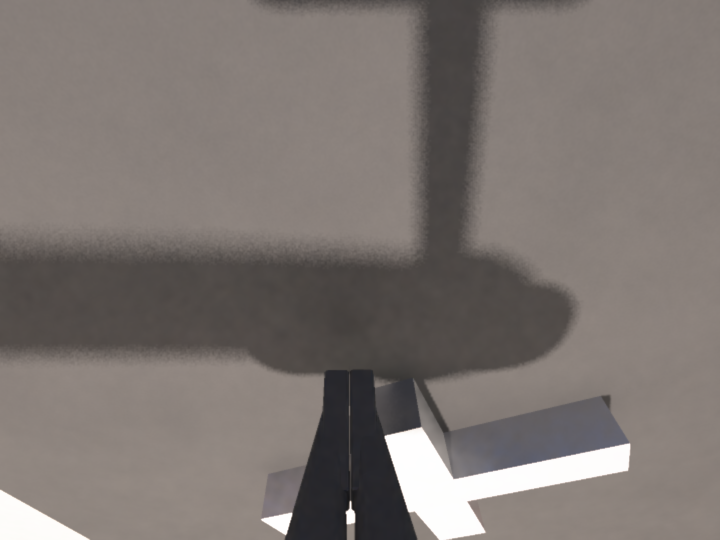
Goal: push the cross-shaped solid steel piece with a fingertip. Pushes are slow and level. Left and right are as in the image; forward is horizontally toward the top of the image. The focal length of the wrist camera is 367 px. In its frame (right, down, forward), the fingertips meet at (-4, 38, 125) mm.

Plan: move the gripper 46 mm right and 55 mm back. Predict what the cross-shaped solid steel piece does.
It slides, and turns clockwise by about 25° (seen from above).

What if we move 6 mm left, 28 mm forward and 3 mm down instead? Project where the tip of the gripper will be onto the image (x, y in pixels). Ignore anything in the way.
(328, 316)

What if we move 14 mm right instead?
(391, 381)

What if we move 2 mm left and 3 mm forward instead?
(343, 378)
